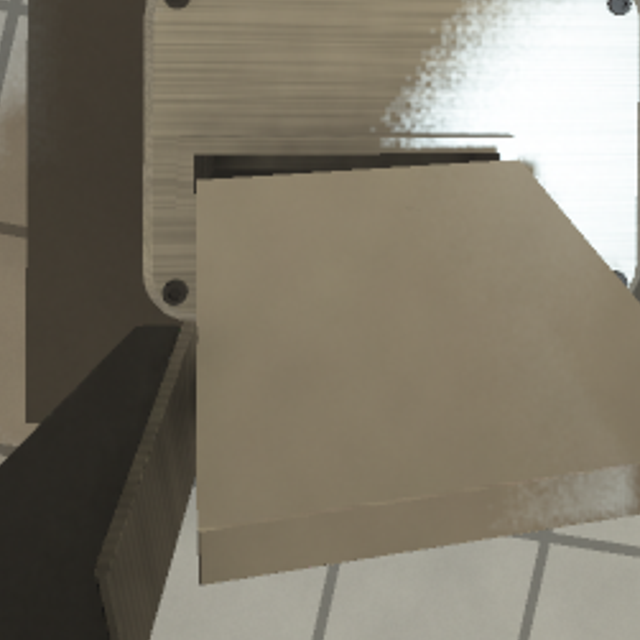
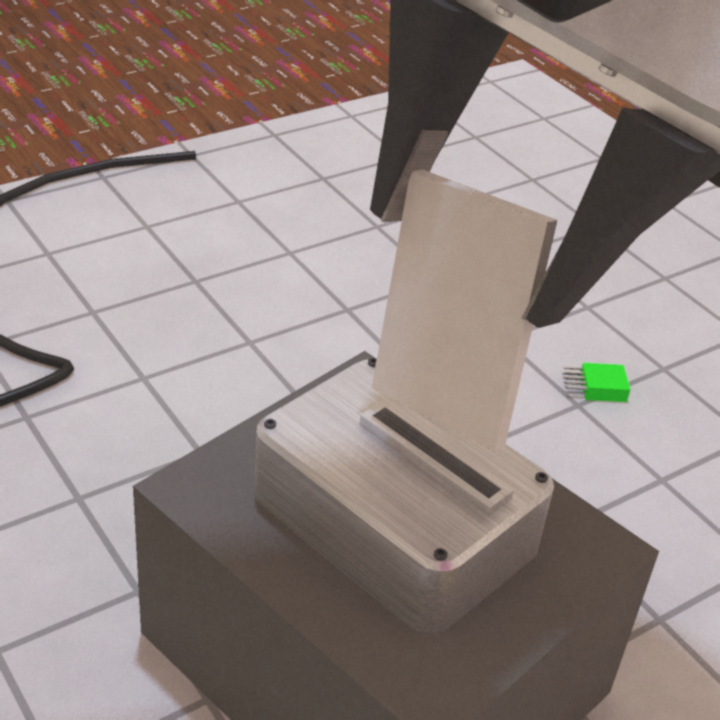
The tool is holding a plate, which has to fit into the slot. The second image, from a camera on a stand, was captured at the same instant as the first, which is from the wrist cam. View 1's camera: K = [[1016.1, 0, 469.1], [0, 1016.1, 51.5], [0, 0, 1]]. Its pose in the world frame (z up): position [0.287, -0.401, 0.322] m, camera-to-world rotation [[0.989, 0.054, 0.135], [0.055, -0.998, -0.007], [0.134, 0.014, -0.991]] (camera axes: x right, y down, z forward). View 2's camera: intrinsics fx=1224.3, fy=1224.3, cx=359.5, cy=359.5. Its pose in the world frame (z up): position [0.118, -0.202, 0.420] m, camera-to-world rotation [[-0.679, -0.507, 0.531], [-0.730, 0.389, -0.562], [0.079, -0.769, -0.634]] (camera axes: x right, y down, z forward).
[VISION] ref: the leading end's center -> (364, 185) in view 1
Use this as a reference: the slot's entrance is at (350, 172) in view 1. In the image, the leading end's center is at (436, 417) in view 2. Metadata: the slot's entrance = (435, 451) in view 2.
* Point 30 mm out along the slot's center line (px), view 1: (354, 203)
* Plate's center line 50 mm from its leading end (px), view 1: (439, 371)
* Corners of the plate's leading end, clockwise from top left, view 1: (196, 179), (519, 158), (518, 191), (197, 214)
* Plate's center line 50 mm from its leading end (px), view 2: (467, 264)
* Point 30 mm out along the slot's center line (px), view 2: (447, 378)
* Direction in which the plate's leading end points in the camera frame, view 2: [-0.16, 0.90, 0.40]
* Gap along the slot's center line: 13 mm
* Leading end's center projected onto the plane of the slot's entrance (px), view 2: (431, 447)
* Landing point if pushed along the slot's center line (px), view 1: (361, 173)

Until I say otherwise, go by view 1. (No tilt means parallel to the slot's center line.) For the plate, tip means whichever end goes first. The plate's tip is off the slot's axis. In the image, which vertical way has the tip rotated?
Up

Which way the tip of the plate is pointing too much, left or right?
It points too much to the left.

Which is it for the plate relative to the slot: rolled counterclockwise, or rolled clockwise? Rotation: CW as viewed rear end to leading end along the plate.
Counterclockwise
